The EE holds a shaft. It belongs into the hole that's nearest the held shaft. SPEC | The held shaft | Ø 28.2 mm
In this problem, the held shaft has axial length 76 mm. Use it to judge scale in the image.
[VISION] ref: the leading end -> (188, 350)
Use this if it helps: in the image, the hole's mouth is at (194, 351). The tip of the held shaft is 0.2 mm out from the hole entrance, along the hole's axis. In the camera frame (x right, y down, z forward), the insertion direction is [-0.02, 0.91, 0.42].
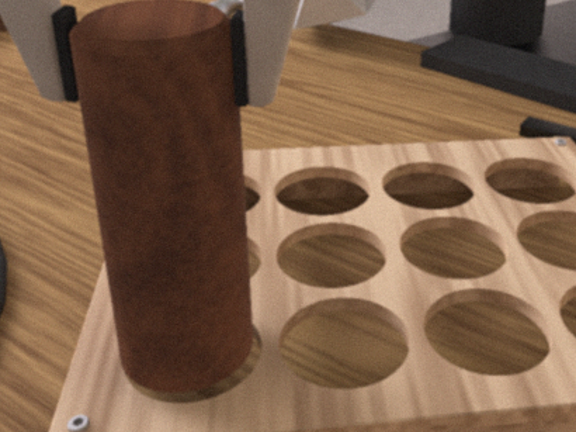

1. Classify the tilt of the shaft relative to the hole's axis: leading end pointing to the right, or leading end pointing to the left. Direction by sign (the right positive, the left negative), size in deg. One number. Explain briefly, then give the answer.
Leading end at (188, 350)
50 mm back along its center line: (167, 147)
If it were straight, that would be at (166, 147)
The difference has a component of 0.2 px to the right
At about 5.46 px/mm, that's 0.2 / 5.46 = 0.0 mm
Its top leans asin(0.0 / 50) = 0° that way
Final answer: 0
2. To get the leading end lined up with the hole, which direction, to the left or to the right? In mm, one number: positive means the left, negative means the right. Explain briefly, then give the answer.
Leading end at (188, 350), hole at (194, 351)
Gap along the axis ≈ 0.2 mm
Pushed straight in, it lands at (188, 351)
Its miss has a component of 5.4 px to the left
Scale that way ≈ 4.74 px/mm
Offset = 5.4 / 4.74 = 1.1 mm
Final answer: -1.1
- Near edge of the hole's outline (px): (199, 401)
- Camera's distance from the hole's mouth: 17.3 cm
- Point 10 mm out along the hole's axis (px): (190, 314)
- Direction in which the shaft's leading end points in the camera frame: [-0.02, 0.91, 0.42]
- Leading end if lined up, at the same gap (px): (194, 350)
